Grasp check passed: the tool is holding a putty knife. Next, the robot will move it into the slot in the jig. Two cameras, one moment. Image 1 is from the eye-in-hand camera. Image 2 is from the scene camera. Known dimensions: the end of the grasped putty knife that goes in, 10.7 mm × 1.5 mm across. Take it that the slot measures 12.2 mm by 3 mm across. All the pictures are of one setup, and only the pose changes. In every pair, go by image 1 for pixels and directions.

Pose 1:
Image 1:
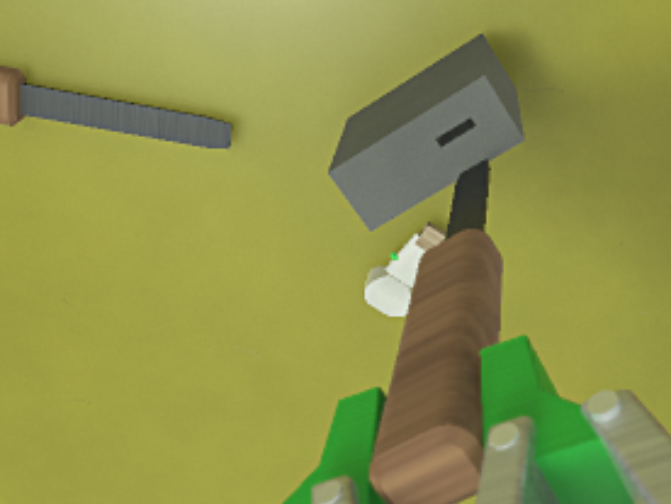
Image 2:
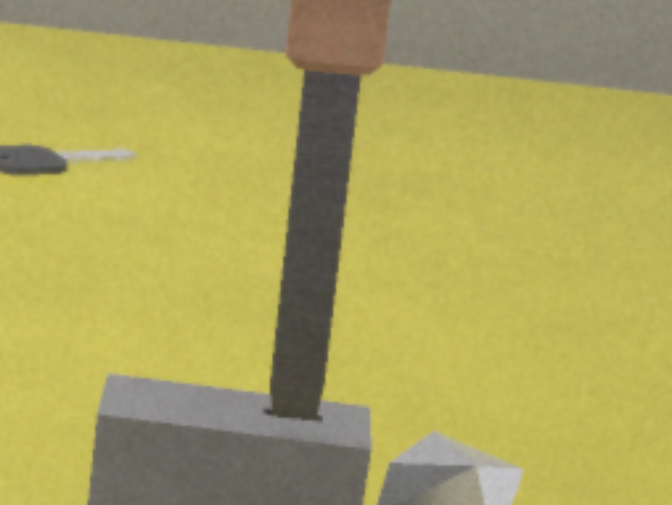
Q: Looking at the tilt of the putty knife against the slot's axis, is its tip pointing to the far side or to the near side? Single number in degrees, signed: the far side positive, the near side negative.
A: 1.9
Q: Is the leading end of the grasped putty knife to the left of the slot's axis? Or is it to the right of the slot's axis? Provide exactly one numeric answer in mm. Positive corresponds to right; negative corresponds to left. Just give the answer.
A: 5.5
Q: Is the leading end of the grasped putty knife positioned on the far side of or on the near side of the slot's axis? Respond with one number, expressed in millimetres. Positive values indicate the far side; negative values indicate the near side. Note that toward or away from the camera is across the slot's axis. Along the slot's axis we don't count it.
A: 9.0
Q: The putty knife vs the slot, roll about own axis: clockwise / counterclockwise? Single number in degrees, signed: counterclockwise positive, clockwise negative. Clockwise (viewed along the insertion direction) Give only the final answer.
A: -0.7
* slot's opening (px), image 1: [455, 132]
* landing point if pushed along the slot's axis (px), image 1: [474, 162]

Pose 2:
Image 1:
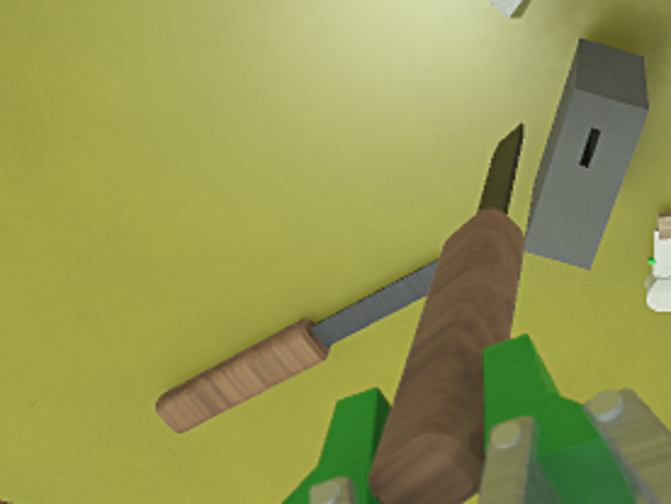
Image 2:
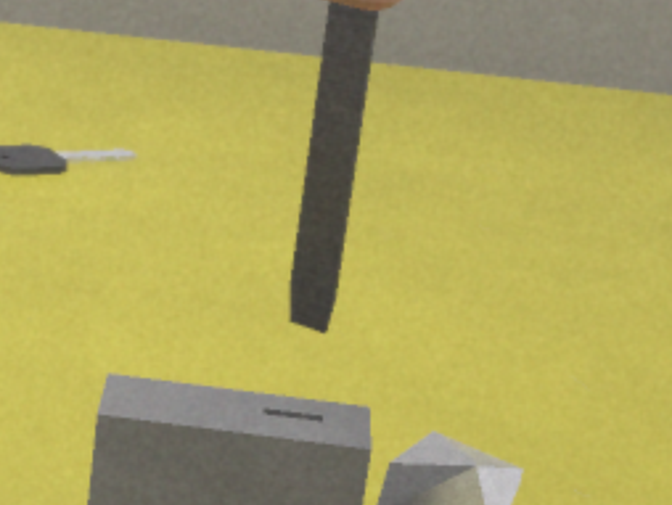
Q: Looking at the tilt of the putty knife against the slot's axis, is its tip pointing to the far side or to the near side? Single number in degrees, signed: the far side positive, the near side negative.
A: 0.1
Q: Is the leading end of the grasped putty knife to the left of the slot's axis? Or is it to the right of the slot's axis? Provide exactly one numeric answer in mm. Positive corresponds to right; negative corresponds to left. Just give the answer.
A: -23.2
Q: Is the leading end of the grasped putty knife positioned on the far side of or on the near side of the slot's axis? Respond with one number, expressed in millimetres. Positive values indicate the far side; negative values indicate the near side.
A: -5.2
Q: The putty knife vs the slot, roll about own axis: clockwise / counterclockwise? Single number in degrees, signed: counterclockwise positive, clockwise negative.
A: -31.1
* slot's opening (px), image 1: [590, 148]
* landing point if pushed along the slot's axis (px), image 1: [514, 121]

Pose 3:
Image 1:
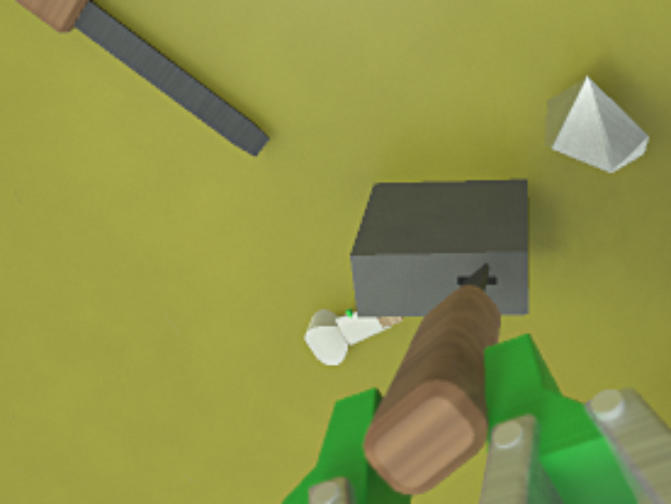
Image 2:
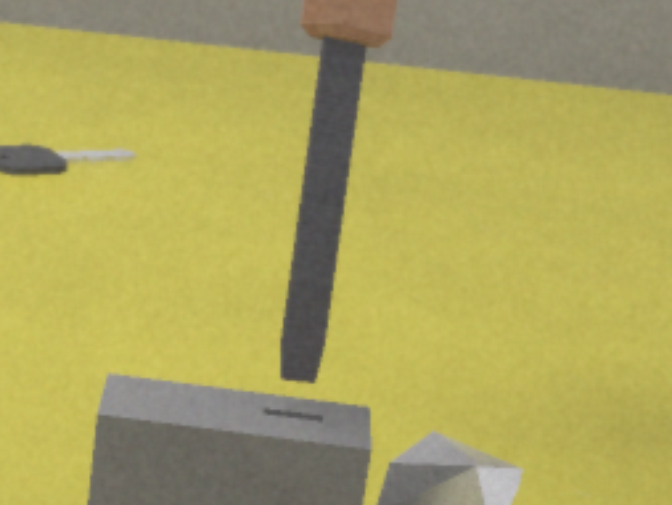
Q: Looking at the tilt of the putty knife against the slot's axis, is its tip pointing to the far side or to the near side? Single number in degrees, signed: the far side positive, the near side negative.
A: 19.4
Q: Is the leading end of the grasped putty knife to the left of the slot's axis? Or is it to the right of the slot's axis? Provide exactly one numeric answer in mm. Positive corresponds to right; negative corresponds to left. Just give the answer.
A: -0.5
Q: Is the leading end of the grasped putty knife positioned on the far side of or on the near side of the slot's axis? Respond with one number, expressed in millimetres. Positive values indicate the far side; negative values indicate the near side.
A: -5.6
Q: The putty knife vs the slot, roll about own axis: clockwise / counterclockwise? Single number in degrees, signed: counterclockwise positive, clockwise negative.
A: 38.3
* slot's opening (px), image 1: [476, 280]
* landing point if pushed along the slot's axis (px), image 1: [476, 264]
